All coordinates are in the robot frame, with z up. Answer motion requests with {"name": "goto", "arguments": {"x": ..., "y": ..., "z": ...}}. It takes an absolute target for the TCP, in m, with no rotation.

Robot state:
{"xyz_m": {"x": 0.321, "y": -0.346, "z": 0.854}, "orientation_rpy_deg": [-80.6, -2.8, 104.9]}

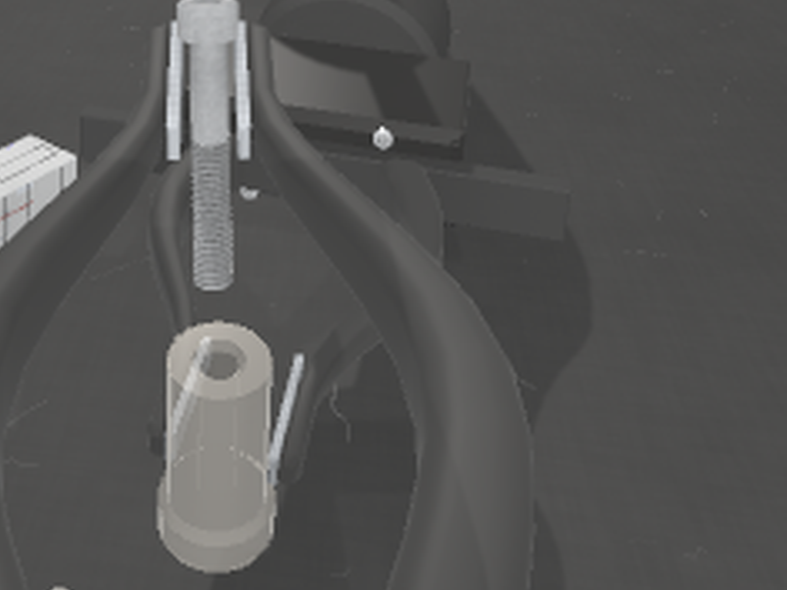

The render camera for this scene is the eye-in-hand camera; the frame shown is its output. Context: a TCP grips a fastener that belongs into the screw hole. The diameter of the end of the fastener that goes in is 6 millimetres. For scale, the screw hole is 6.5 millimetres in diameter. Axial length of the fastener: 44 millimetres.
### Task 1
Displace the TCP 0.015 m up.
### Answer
{"name": "goto", "arguments": {"x": 0.321, "y": -0.346, "z": 0.869}}

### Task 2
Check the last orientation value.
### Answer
[-80.6, -2.8, 104.9]
